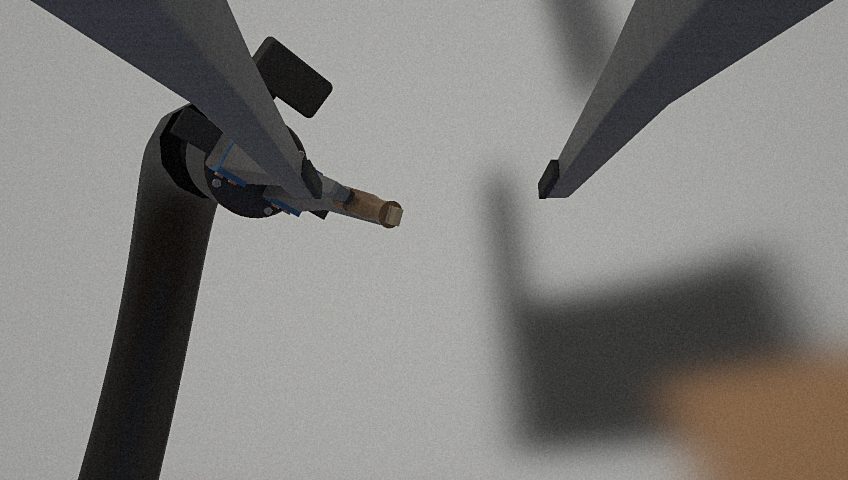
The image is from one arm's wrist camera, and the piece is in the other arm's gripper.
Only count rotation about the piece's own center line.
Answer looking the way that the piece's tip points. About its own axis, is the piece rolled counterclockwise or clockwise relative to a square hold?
Clockwise
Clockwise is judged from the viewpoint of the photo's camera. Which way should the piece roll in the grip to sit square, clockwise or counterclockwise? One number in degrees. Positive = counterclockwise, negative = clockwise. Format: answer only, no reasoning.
-16.4
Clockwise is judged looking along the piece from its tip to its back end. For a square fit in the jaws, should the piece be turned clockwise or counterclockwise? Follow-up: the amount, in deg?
16.4 degrees clockwise
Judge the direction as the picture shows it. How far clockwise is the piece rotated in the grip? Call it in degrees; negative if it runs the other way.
-16.4
